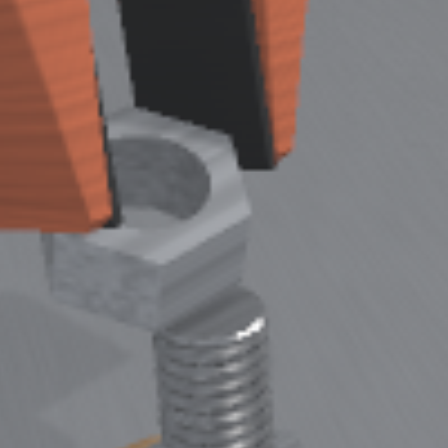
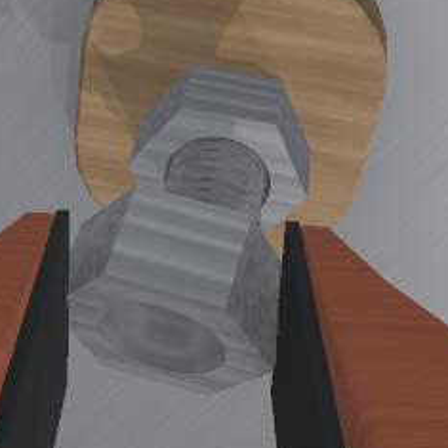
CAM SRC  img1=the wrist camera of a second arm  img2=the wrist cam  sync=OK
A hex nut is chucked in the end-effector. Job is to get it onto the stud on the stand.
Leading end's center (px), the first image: [138, 253]
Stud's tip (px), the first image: [209, 310]
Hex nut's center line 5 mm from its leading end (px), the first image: [141, 211]
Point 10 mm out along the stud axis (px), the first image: [203, 203]
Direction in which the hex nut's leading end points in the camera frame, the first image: [-0.22, 0.61, 0.76]
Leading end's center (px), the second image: [188, 249]
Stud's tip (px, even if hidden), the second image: [195, 294]
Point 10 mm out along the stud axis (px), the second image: [178, 376]
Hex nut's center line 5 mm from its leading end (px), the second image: [171, 301]
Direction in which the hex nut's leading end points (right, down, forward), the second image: [0.28, -0.78, 0.56]
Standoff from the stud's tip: 3.0 mm
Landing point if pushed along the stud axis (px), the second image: [193, 226]
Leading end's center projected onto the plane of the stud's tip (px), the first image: [140, 284]
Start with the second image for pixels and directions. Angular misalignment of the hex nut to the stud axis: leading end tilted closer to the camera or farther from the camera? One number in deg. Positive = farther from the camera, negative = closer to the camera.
-19
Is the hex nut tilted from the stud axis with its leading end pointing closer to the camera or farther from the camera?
Closer
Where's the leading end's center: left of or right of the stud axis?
Left
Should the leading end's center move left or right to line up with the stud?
Right
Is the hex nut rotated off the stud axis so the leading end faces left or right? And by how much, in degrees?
5° right
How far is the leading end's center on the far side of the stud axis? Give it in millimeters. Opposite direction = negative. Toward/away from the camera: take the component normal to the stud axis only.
-7.6
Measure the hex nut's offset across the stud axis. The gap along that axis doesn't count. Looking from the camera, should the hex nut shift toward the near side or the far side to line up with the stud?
Far side
